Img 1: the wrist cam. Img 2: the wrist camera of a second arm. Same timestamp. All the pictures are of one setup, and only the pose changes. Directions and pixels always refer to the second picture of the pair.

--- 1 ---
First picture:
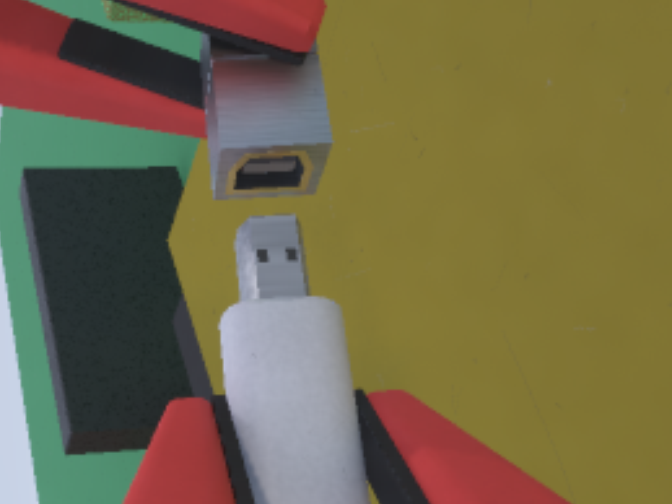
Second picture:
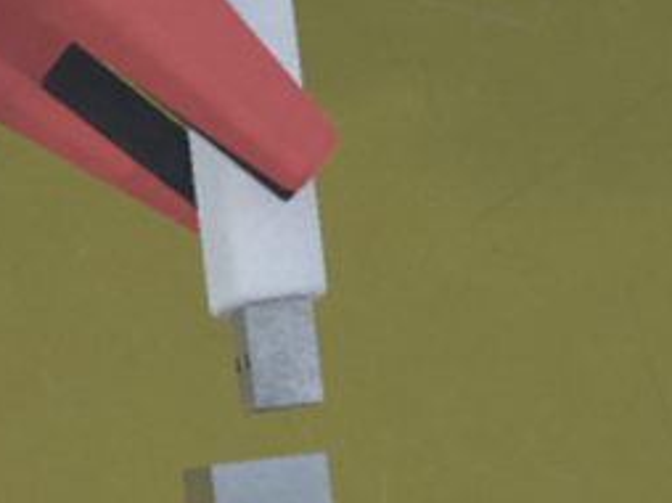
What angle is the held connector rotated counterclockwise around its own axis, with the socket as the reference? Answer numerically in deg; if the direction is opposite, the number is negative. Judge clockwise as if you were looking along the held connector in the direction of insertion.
0
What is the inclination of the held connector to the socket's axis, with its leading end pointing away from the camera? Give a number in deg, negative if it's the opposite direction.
0

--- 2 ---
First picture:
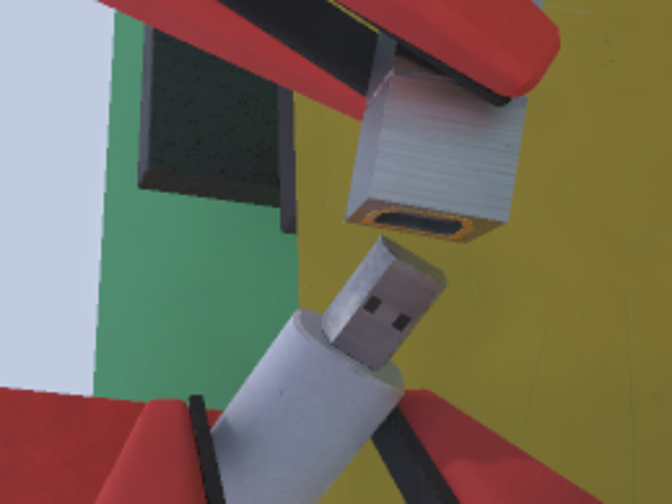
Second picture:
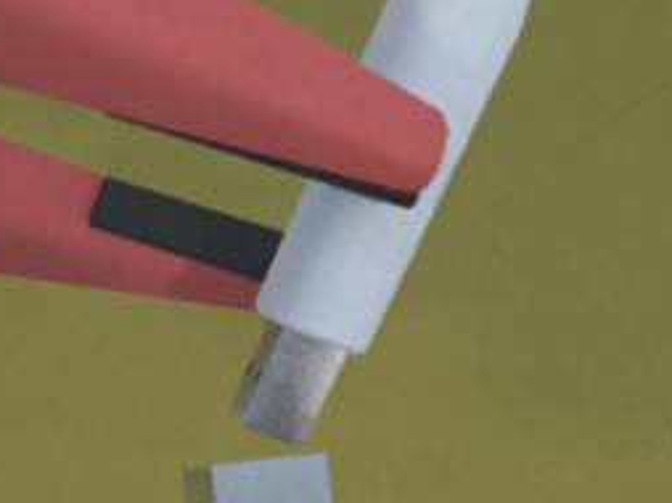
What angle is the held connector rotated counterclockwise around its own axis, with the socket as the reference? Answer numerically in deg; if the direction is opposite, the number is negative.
0
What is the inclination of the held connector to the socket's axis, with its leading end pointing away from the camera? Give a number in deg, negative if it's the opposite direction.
14

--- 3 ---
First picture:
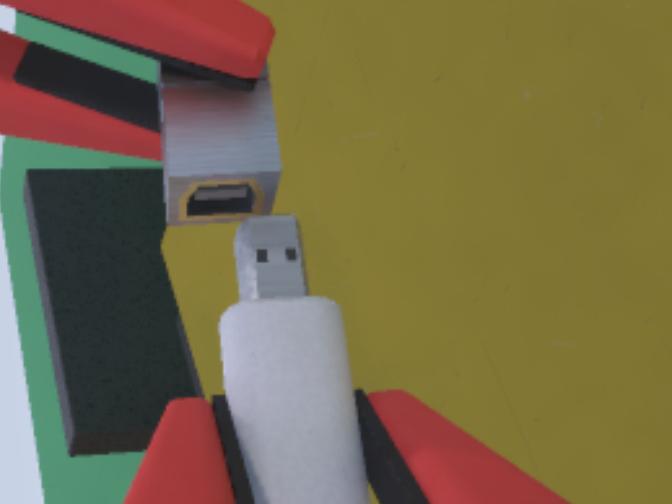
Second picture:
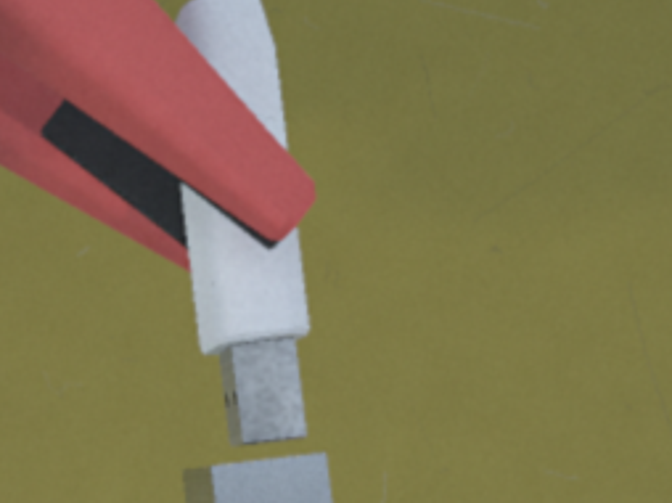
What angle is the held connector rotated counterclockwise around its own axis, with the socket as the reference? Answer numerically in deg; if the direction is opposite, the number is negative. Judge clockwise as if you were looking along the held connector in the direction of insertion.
0
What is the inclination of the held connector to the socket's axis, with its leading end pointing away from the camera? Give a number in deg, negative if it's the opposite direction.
0

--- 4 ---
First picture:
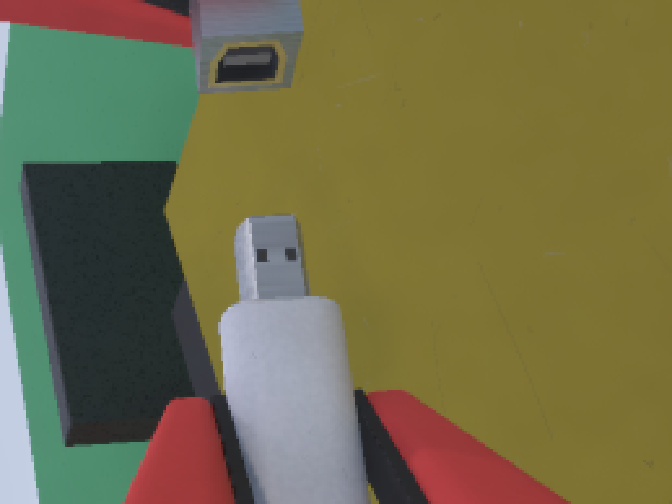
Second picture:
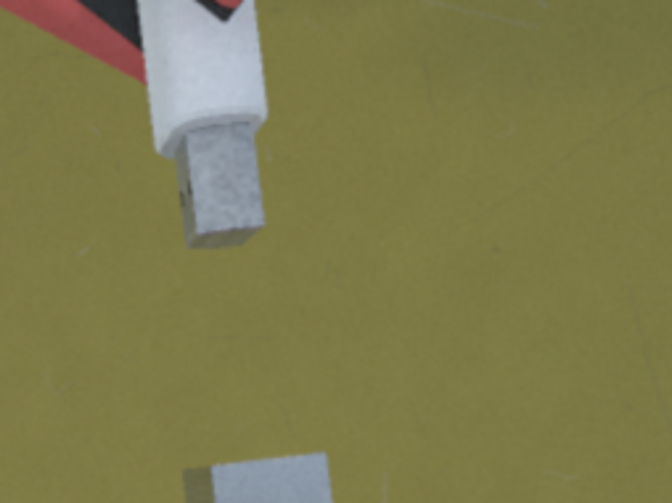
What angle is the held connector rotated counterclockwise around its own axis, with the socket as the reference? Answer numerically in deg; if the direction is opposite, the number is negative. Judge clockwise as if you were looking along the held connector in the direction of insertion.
0
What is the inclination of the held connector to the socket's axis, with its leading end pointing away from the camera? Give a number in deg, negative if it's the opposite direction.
0
